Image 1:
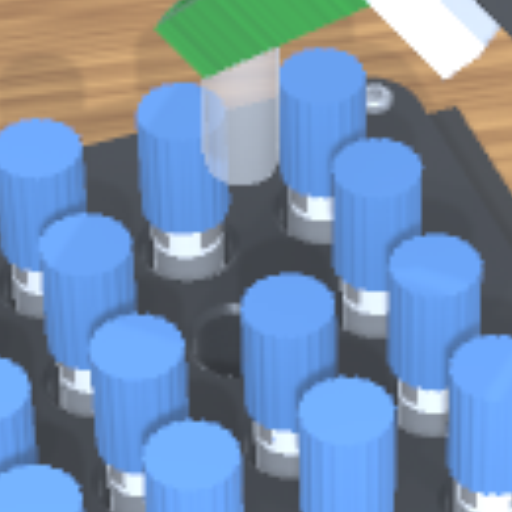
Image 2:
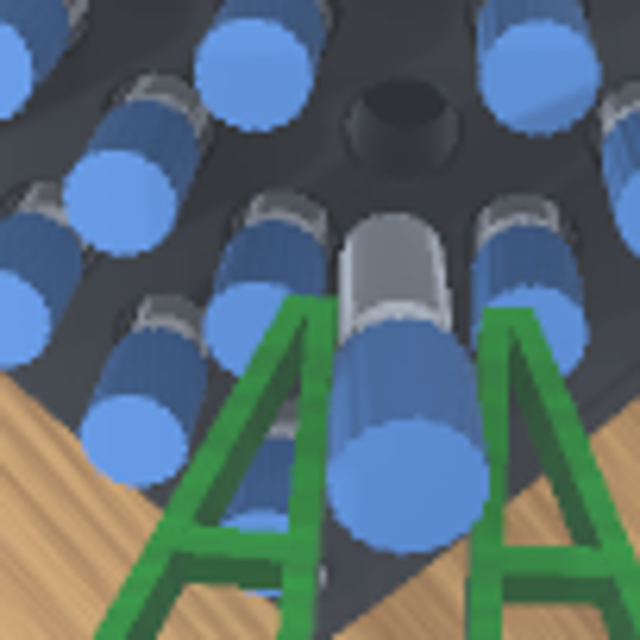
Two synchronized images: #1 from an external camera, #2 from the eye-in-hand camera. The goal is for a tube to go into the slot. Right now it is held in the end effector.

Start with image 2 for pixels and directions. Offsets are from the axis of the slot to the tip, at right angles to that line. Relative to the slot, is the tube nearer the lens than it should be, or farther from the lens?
Farther
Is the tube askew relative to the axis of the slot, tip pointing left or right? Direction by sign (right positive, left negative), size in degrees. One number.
-3.7
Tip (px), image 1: [241, 164]
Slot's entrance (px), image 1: [238, 339]
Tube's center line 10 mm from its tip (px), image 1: [241, 93]
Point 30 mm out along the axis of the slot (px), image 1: [230, 150]
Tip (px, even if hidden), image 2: [392, 253]
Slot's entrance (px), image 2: [402, 131]
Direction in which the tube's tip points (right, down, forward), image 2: [0.00, -0.20, 0.98]
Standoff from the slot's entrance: 28 mm
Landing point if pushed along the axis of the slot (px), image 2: [401, 143]
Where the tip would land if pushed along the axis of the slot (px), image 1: [248, 342]
